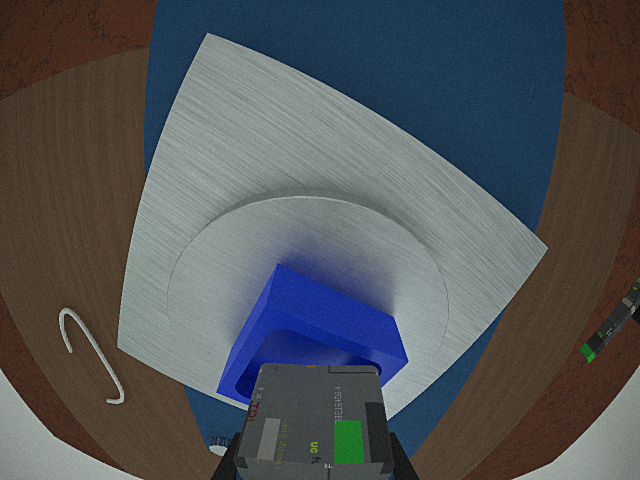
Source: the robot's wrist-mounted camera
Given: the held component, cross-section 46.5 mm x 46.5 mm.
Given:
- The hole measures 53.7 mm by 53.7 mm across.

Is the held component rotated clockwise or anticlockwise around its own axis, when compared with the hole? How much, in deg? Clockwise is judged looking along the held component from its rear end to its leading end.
Anticlockwise, 29 deg
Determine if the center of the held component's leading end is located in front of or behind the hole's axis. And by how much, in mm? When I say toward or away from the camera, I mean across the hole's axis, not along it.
Behind, 1.5 mm
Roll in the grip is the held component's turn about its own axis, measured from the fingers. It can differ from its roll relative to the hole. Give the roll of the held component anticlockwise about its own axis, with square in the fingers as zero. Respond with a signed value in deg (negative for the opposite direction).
0
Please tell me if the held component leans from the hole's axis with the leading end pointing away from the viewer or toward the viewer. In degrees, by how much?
Away, 5 deg
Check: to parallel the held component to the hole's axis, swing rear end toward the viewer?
No
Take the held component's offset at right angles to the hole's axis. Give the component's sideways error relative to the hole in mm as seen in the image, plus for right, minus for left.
+6.2 mm
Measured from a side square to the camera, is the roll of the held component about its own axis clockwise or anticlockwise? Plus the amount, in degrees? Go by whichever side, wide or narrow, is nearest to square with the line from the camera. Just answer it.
Anticlockwise, 1 deg
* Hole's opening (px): (305, 383)
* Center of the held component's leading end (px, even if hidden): (318, 401)
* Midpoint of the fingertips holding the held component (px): (315, 443)
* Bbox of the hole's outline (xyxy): [230, 322, 389, 423]
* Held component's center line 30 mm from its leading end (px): (315, 460)
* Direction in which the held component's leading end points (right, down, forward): [0.05, -0.29, 0.95]
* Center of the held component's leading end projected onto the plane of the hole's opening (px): (318, 386)
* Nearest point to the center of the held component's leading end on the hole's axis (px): (304, 399)
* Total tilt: 5 deg
